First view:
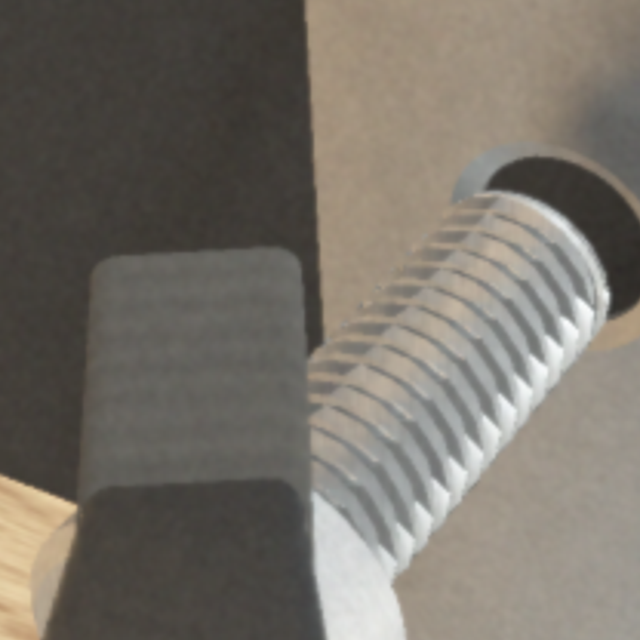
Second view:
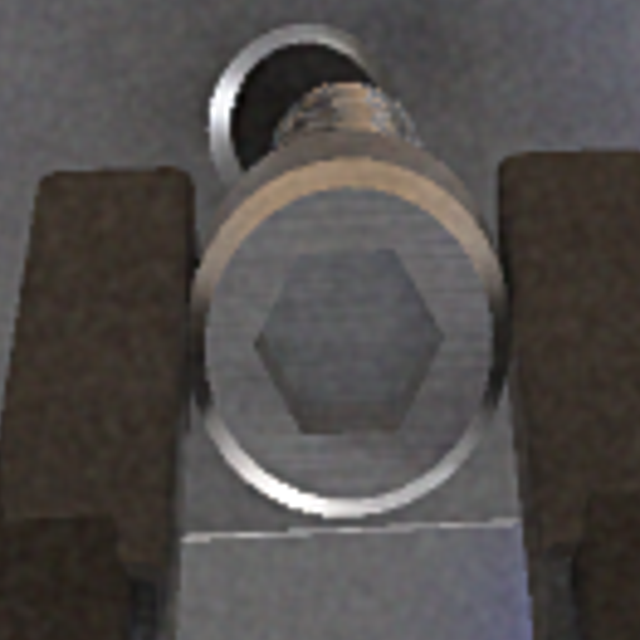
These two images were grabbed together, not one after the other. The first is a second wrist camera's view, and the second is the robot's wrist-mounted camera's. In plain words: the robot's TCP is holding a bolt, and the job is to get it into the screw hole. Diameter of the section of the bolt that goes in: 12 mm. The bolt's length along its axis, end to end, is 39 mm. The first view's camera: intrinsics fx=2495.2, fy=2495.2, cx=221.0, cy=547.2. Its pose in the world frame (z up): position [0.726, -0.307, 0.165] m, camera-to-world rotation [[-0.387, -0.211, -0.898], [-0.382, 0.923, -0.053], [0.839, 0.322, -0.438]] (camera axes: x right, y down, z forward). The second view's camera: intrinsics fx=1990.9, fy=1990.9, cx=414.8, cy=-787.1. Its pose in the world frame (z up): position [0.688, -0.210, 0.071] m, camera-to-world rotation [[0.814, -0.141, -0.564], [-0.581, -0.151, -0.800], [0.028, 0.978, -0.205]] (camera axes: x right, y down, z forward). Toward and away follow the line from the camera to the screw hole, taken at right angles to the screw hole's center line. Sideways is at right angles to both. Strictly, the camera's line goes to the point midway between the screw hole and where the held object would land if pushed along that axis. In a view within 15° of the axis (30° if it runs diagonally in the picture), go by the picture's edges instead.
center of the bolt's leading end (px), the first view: [523, 272]
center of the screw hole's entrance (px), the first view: [556, 249]
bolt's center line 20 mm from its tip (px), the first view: [353, 466]
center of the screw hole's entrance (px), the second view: [305, 126]
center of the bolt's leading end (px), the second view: [345, 163]
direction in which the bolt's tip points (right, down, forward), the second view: [-0.04, 0.21, 0.98]
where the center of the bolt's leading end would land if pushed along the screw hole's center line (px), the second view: [345, 140]
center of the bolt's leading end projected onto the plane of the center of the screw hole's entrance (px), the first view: [574, 213]
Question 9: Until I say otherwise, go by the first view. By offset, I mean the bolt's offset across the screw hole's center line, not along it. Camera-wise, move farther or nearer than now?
Farther
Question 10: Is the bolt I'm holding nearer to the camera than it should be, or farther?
It's nearer than it should be.
